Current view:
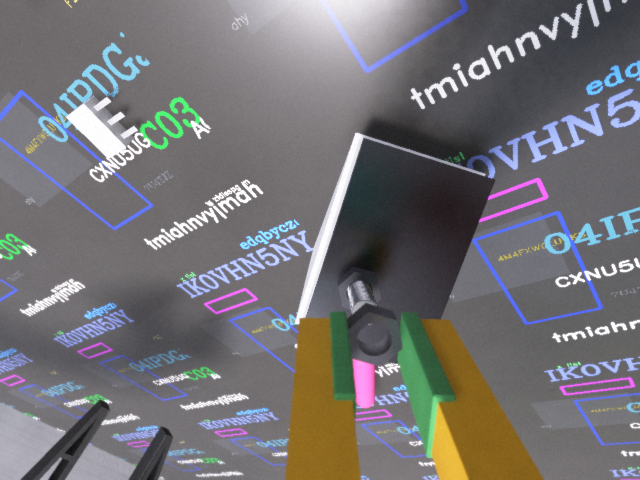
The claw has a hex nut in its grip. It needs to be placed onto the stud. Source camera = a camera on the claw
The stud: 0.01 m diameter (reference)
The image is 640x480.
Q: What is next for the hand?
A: It's lined up and straight, so guide it straight on.

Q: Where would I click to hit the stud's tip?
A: (365, 313)

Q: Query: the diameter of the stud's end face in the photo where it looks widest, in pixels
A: 27

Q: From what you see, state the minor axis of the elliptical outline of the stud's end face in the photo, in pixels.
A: 25

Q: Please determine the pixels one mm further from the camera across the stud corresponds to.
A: 2.6

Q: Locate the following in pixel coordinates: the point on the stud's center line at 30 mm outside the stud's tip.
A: (377, 351)

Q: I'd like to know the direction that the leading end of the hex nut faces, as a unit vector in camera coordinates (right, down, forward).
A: [0.01, -0.21, 0.98]

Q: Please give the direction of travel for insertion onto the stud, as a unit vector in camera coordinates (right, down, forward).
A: [0.01, -0.21, 0.98]

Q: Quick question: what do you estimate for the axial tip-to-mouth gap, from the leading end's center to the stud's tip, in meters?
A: 0.014

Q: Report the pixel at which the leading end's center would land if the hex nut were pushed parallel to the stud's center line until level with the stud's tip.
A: (366, 313)

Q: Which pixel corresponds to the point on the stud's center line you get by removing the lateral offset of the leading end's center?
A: (370, 328)
